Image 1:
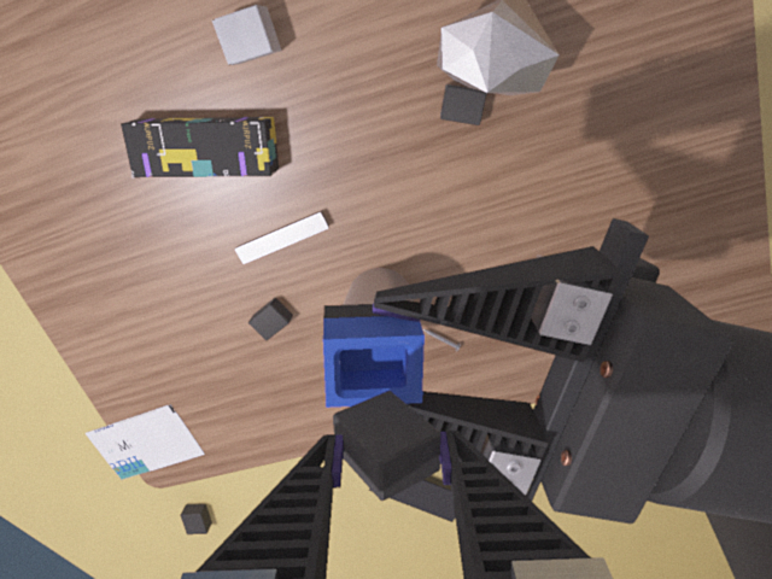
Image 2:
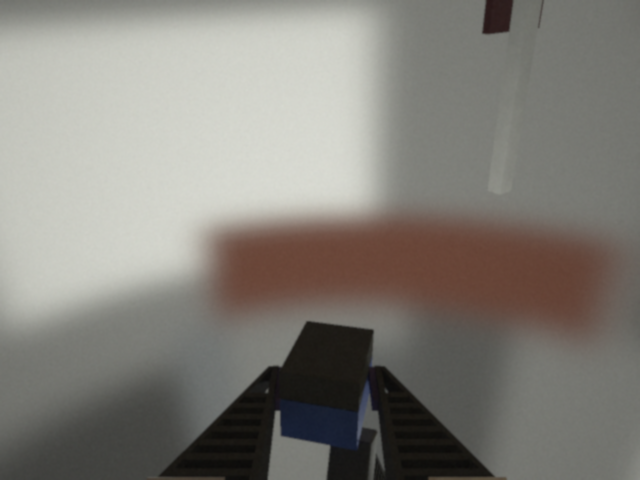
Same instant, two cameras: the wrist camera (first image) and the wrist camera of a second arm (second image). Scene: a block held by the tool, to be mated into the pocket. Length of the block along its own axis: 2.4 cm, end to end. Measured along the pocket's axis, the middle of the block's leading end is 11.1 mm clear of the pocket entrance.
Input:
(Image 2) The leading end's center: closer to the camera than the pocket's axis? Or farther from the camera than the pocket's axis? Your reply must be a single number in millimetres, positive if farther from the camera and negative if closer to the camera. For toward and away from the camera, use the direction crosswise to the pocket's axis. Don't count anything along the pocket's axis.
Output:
+2.7
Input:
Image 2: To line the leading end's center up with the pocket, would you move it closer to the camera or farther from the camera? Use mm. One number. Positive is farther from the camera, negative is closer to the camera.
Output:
-2.7
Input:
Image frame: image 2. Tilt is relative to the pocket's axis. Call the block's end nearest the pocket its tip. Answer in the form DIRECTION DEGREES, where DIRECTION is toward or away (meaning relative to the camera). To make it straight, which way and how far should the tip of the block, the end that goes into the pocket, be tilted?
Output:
toward 29
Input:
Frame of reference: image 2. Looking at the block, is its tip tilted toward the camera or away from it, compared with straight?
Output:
away
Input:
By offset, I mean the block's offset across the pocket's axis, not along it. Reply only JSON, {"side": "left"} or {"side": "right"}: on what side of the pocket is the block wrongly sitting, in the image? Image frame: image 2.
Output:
{"side": "right"}
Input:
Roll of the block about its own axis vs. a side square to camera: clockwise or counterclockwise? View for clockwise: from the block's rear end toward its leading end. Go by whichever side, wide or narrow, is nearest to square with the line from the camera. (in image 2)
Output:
counterclockwise
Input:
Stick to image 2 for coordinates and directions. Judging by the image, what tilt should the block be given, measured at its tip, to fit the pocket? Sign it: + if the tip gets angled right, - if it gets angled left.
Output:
-5°
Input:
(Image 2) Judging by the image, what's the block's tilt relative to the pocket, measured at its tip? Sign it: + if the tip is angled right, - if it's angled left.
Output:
5°
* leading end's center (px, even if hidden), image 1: x=362, y=419
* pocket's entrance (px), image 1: x=374, y=372
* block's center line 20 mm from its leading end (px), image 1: x=402, y=458
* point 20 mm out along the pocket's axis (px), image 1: x=379, y=411
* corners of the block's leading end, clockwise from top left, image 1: x=333, y=413, x=387, y=391, x=388, y=424, x=336, y=448
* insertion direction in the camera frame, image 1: [-0.10, -0.40, 0.91]
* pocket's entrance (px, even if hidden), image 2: x=328, y=410
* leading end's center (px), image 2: x=355, y=432
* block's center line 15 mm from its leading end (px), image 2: x=350, y=478
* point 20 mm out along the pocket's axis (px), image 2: x=327, y=457
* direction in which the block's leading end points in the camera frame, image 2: [0.12, -0.98, 0.15]
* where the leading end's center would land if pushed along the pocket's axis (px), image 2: x=356, y=406
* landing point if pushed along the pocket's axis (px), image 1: x=360, y=397
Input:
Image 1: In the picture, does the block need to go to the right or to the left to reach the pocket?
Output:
It needs to go to the right.
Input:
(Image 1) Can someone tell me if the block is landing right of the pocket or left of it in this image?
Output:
It's landing left of it.
